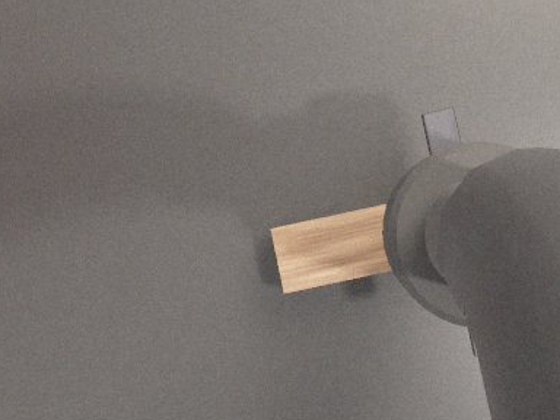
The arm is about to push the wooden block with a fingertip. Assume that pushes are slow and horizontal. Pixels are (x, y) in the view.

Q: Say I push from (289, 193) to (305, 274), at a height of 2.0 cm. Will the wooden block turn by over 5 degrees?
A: Yes
